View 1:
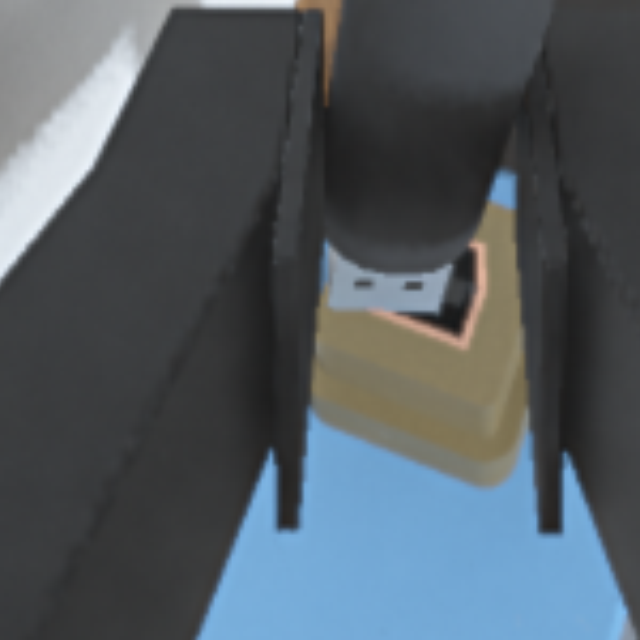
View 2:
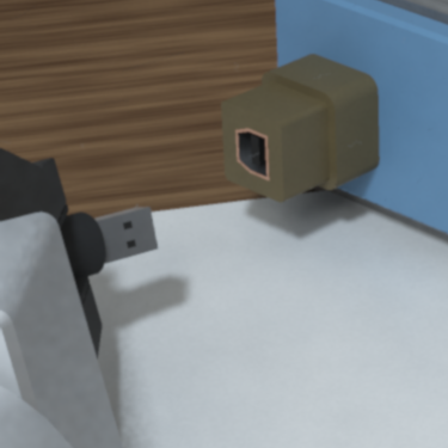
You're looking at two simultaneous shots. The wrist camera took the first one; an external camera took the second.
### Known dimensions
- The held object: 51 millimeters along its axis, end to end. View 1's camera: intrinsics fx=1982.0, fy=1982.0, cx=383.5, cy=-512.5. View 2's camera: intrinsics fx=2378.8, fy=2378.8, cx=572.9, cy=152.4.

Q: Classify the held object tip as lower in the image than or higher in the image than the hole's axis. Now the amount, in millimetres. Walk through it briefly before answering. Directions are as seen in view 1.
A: Tip at [382, 260], hole at [431, 279]
Gap along the axis ≈ 36.2 mm
Pushed straight in, it lands at [400, 378]
Its miss has a component of 98.6 px toward the bottom of the picture
Scale that way ≈ 11.76 px/mm
Offset = 98.6 / 11.76 = 8.4 mm
=> lower, 8.4 mm
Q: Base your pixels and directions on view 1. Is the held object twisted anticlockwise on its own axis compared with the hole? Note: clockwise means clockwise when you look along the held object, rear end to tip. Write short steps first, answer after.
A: Across its tip, its midline runs from [328, 258] to [436, 262]
Matched to the hole, that would run from [332, 239] to [433, 281]
So it's rolled about 20° anticlockwise
=> yes
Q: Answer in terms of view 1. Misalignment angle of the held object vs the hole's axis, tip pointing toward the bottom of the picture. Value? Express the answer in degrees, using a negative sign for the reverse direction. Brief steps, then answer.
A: Tip at [382, 260]
30 mm back along its center line: [423, 90]
If it were straight, that would be at [361, 120]
The difference has a component of 30.7 px toward the top of the picture
At about 15.9 px/mm, that's 30.7 / 15.9 = 1.9 mm
Its rear end leans asin(1.9 / 30) = 4° that way, so its tip points toward the bottom of the picture
=> 4
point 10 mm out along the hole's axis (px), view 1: [429, 247]
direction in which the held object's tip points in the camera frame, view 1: [-0.09, 0.65, 0.76]
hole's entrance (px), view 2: [252, 151]
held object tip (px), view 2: [144, 227]
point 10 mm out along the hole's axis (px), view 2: [215, 168]
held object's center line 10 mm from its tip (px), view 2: [99, 240]
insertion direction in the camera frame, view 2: [0.63, -0.33, 0.70]
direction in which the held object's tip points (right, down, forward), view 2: [0.71, -0.21, 0.68]
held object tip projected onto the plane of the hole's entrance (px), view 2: [283, 163]
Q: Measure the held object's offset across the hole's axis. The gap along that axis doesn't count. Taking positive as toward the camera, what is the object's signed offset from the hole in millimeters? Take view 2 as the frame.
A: +7.6 mm
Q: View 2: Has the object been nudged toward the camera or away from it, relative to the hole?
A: Toward it
